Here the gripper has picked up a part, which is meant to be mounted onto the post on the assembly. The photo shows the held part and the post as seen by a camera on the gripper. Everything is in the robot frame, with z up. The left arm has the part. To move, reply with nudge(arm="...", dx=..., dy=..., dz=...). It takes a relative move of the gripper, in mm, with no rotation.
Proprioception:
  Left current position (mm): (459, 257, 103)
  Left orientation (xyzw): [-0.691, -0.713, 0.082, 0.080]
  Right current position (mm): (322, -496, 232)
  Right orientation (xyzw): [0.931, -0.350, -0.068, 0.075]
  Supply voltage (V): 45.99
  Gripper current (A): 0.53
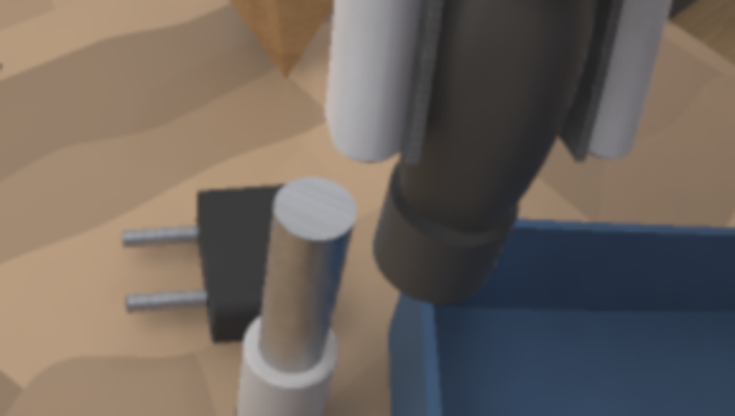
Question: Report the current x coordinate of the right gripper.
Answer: 322 mm

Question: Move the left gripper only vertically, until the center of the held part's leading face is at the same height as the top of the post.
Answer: nudge(arm="left", dx=0, dy=0, dz=-4)
